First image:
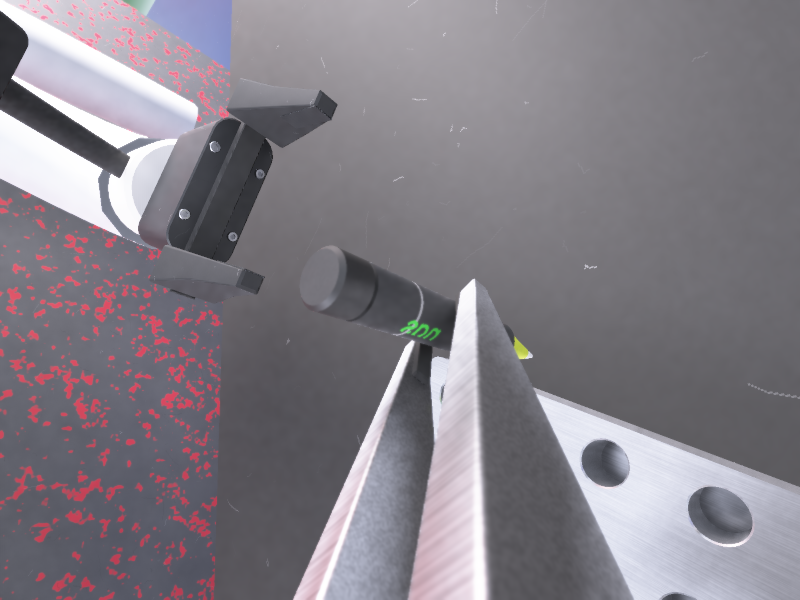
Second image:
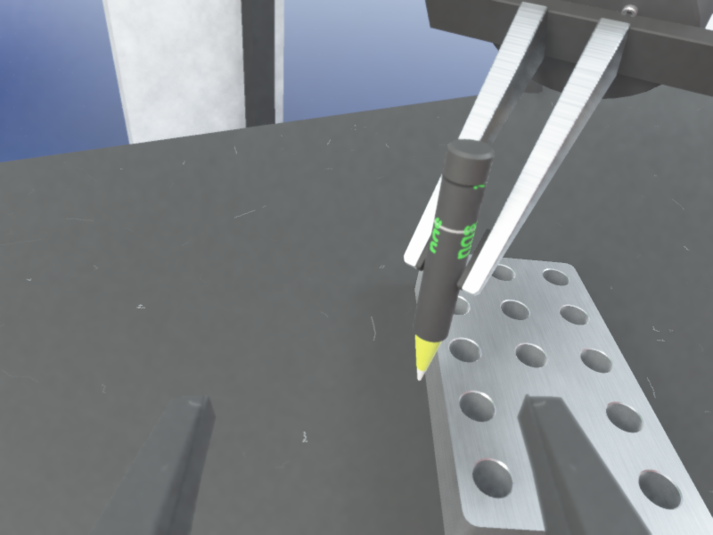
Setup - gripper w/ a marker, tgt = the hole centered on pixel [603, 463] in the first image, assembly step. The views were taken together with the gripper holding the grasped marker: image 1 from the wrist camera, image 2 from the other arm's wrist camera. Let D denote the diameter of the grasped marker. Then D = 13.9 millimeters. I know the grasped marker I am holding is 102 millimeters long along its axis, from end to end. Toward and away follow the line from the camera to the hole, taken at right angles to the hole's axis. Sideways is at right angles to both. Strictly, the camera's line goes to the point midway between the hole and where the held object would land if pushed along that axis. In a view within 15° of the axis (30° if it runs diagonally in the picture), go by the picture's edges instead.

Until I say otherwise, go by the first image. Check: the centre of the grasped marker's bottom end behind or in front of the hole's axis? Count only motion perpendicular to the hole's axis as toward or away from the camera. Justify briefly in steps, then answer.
The first image: leading end at (531, 356), hole at (603, 463)
The second image: leading end at (419, 379), hole at (465, 349)
Let g be the gap along the axis, d the offset away from the first image's camera, and s the offset downward in the first image
s ≈ -33.3 mm
In the first image it looks 14.6 mm out along the axis: 0.3 g + 0.9 d + 0.31 s = 14.6
In the second image it looks -17.8 mm out along the axis: 0.72 g - 0.56 d + 0.4 s = -17.8
Solving: g = 12.2 mm, d = 23.6 mm
Final answer: Behind

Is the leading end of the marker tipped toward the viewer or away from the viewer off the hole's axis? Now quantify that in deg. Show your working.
Leading end at (531, 356)
50 mm back along its center line: (458, 328)
If it were straight, that would be at (454, 332)
The difference has a component of 3.2 px toward the viewer
At about 2.89 px/mm, that's 3.2 / 2.89 = 1.1 mm
Its tail end leans asin(1.1 / 50) = 1° that way, so its leading end points away from the viewer
Final answer: Away, 1°

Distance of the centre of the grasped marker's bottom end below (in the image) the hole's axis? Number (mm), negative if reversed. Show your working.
Leading end at (531, 356), hole at (603, 463)
Gap along the axis ≈ 11.9 mm
Pushed straight in, it lands at (544, 360)
Its miss has a component of 93.4 px toward the top of the picture
Scale that way ≈ 2.8 px/mm
Offset = 93.4 / 2.8 = 33.4 mm
Final answer: -33.4

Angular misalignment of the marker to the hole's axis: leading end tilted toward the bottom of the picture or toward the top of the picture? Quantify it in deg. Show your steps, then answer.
Leading end at (531, 356)
50 mm back along its center line: (458, 328)
If it were straight, that would be at (454, 332)
The difference has a component of 3.4 px toward the top of the picture
At about 3.46 px/mm, that's 3.4 / 3.46 = 1.0 mm
Its tail end leans asin(1.0 / 50) = 1° that way, so its leading end points toward the bottom of the picture
Final answer: Down, 1°

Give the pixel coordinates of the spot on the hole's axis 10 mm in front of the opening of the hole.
(593, 464)

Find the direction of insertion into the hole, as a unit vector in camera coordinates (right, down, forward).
[0.65, 0.23, 0.72]

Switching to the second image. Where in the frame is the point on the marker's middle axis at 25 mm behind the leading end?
(429, 335)

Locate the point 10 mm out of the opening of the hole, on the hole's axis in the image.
(470, 334)

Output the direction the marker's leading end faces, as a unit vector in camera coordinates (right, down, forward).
[-0.08, 0.80, 0.59]

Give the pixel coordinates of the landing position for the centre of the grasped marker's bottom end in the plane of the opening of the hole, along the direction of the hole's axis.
(414, 397)
